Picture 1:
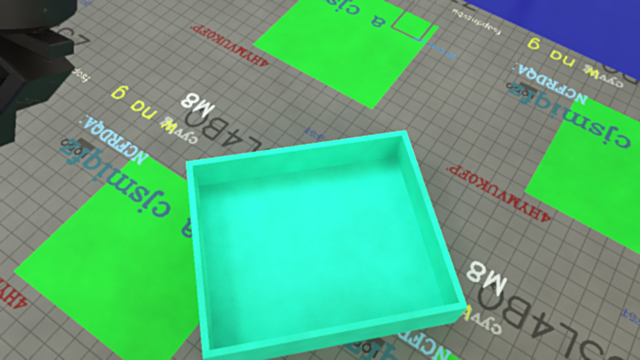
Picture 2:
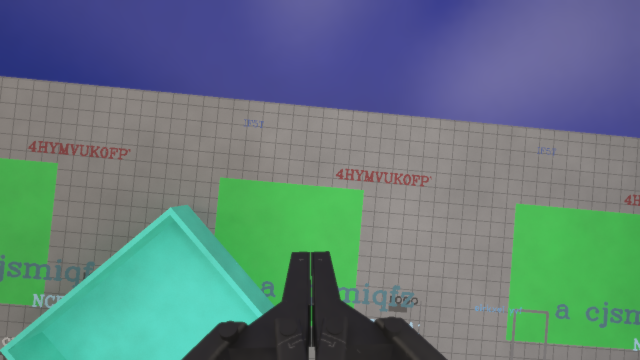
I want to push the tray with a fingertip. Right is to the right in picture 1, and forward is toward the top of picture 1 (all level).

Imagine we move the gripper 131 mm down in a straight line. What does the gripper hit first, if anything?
Nothing
